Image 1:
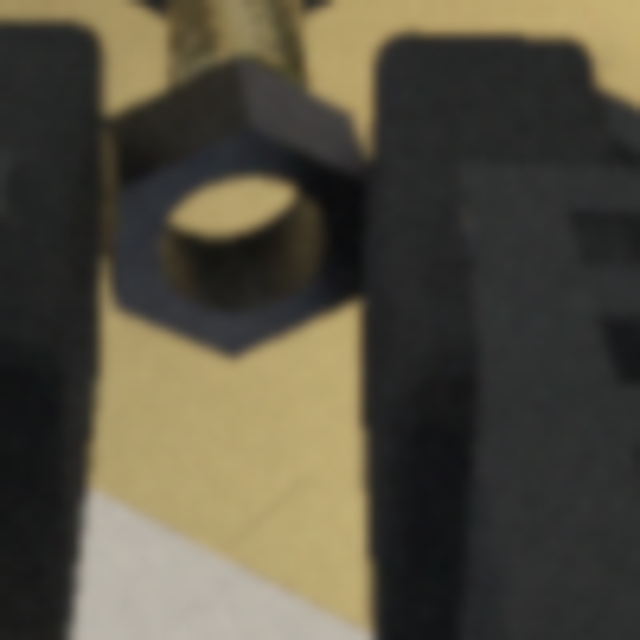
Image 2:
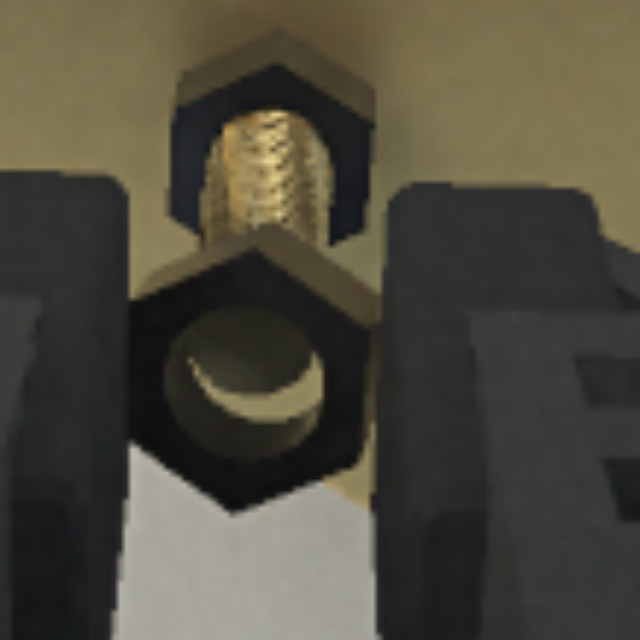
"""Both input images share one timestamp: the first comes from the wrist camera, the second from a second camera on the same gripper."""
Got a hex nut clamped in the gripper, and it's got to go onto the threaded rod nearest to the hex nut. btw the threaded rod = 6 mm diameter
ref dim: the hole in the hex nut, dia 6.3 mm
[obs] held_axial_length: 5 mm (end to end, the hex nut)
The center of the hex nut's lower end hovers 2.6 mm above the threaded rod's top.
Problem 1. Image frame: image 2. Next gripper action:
Tilt the hex nut's back end 8 degrees right and 9 degrees to the far side, pivoting on its leading end. Move the hex nut 0.6 mm left and 0.9 mm to the far side. Then guide it straight on.

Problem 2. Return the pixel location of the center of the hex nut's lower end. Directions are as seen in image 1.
[224, 168]

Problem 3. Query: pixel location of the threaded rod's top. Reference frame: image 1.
[239, 119]

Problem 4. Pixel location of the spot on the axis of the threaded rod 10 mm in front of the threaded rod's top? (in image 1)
[245, 238]

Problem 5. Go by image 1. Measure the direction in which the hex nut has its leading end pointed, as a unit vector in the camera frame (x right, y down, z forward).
[-0.15, -0.62, 0.77]

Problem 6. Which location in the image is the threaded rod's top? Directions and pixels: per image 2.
[251, 339]

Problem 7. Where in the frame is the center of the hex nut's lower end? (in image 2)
[264, 347]

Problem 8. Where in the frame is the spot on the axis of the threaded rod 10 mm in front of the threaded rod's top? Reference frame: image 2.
[239, 452]

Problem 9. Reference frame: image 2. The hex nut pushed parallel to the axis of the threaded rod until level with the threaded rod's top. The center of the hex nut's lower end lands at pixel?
[267, 320]

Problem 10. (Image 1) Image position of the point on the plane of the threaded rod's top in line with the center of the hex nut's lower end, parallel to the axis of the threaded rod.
[223, 139]

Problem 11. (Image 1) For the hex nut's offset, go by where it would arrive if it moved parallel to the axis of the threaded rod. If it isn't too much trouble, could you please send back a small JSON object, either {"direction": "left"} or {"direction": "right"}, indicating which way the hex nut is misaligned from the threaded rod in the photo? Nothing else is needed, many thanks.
{"direction": "left"}

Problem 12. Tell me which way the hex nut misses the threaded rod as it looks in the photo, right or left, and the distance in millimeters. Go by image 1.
Left, 0.7 millimeters
